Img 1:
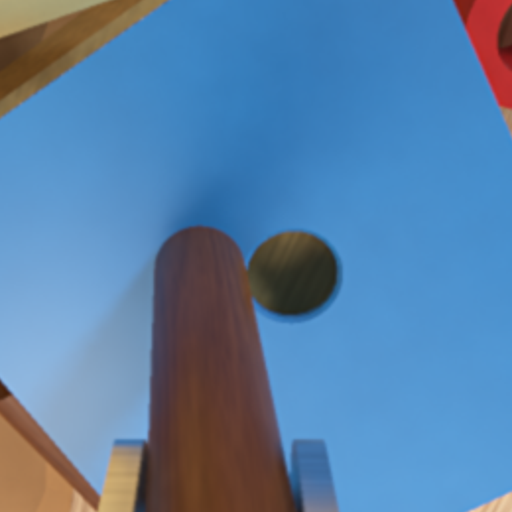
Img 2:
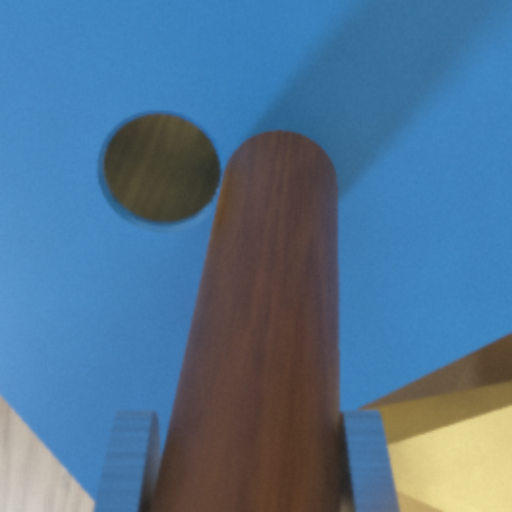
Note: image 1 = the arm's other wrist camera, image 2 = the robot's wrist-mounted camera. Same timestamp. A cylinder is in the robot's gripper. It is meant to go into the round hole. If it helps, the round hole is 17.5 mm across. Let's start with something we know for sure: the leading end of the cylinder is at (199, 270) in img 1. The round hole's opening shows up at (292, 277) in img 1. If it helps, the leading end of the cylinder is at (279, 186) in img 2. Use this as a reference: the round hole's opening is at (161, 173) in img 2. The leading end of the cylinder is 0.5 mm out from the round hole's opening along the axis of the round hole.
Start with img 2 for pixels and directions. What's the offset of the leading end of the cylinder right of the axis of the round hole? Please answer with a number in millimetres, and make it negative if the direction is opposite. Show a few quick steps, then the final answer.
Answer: Leading end at (279, 186), round hole at (161, 173)
Gap along the axis ≈ 0.5 mm
Pushed straight in, it lands at (279, 184)
Its miss has a component of 118.8 px right
Scale that way ≈ 6.76 px/mm
Offset = 118.8 / 6.76 = 17.6 mm
=> 17.6
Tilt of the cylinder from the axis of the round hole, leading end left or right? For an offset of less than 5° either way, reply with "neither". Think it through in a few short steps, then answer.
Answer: Leading end at (279, 186)
50 mm back along its center line: (261, 361)
If it were straight, that would be at (282, 362)
The difference has a component of 20.9 px left
At about 9.07 px/mm, that's 20.9 / 9.07 = 2.3 mm
Its tail end leans asin(2.3 / 50) = 3° that way, so its leading end points right
=> neither
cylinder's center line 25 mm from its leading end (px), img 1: (204, 326)
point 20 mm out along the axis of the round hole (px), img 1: (301, 321)
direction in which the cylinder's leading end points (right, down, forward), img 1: [-0.06, -0.52, 0.85]
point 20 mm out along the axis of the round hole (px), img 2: (149, 230)
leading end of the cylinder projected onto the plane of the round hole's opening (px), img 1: (199, 269)
